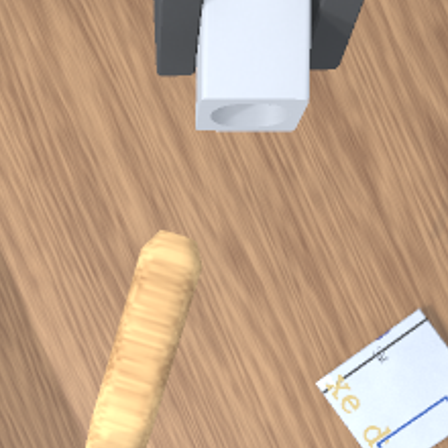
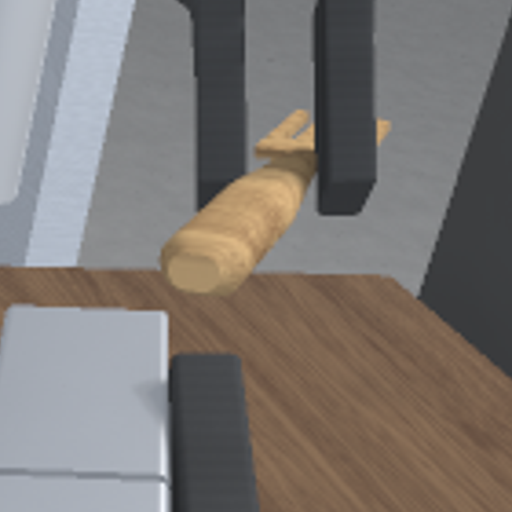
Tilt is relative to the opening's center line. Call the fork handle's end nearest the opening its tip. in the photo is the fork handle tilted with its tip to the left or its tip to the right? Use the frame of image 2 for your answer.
left

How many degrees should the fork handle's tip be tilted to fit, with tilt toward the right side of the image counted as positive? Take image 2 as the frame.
16°

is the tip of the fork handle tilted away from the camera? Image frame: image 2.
no

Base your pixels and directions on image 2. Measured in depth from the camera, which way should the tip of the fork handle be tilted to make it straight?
Away from the camera

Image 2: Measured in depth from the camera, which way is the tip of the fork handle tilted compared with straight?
Toward the camera

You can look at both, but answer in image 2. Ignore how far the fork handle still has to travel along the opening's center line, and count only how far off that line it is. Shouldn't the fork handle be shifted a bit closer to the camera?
No

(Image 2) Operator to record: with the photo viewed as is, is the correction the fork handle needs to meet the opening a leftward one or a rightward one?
Leftward

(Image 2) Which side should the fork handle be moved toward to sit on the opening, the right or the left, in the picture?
left

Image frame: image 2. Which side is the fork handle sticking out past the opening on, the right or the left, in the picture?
right
